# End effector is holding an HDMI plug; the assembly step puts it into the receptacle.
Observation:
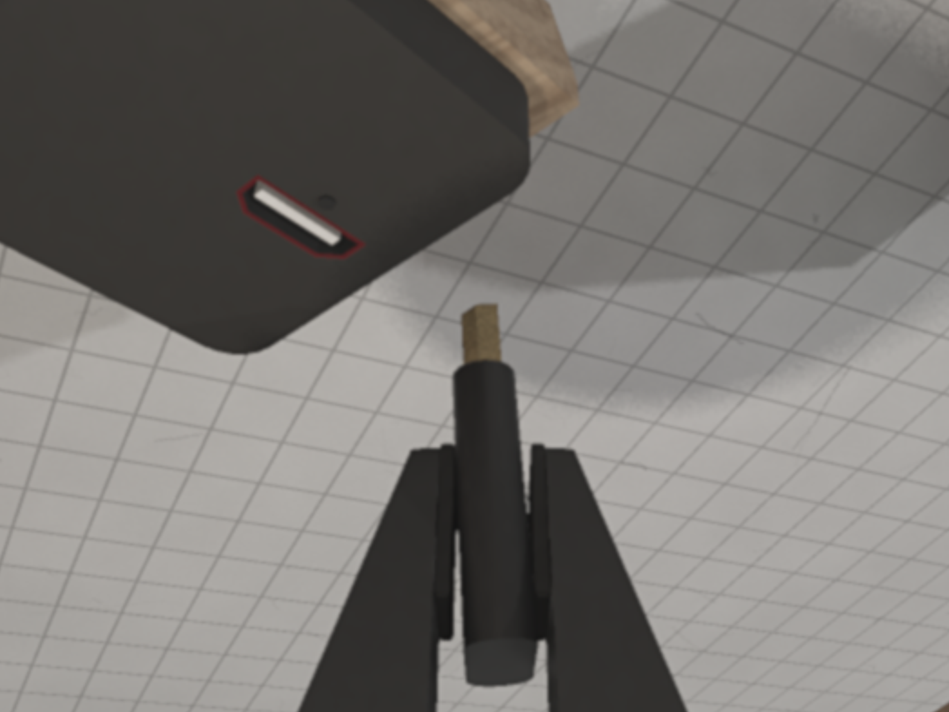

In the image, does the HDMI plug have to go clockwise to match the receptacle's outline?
No.
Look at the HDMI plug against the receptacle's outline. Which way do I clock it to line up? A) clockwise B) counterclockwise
B
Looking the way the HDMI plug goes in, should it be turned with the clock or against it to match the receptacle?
Against it
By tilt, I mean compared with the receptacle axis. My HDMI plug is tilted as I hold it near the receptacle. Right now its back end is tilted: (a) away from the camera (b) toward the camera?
a
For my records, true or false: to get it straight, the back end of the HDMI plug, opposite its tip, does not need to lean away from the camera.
True
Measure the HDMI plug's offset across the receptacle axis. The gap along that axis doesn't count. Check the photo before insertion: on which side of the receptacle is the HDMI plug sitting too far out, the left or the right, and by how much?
The right, 22.8 mm
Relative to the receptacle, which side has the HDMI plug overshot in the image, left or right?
Right
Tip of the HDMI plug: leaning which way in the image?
Left
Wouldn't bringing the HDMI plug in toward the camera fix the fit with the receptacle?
Yes
